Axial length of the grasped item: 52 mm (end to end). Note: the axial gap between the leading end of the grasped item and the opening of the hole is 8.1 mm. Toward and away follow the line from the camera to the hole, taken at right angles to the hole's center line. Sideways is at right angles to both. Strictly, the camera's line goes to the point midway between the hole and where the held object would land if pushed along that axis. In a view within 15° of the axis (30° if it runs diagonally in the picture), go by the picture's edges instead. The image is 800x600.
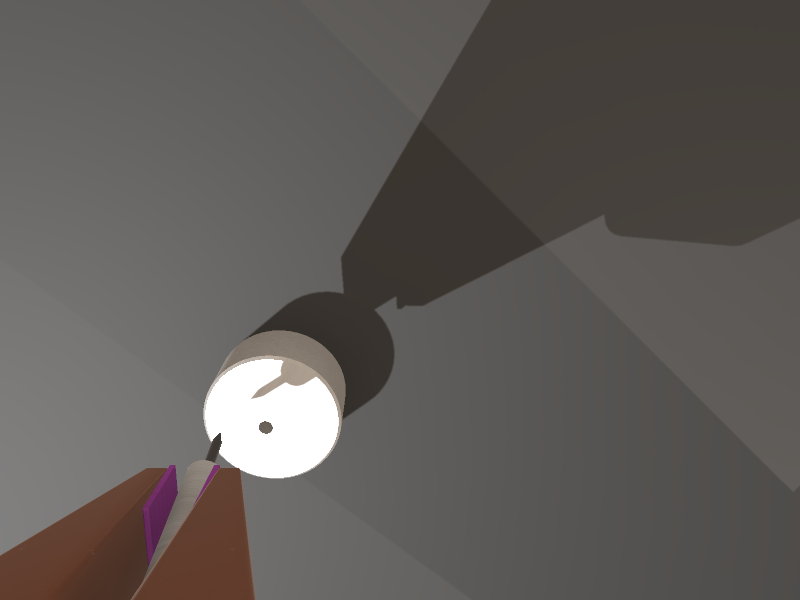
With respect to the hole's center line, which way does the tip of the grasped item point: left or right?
Left

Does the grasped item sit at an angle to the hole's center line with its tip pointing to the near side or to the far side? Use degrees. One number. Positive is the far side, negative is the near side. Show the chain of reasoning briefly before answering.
If it were straight, the grasped item would be seen about 32° from end-on
It's seen about 38° from end-on
Its back end leans 38 - 32 = 6° to the far side, so its tip points to the near side
Answer: -6

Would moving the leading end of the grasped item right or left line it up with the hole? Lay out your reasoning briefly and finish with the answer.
Tip at (220, 433), hole at (265, 427)
Gap along the axis ≈ 8.1 mm
Pushed straight in, it lands at (227, 417)
Its miss has a component of 39.3 px left
Scale that way ≈ 3.98 px/mm
Offset = 39.3 / 3.98 = 9.9 mm
Answer: Right

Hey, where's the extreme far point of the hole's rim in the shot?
(263, 433)

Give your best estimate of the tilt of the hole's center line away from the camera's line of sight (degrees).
31

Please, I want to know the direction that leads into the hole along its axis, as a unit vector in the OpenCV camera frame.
[0.00, -0.32, 0.95]

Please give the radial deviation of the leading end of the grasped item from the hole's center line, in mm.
9.9
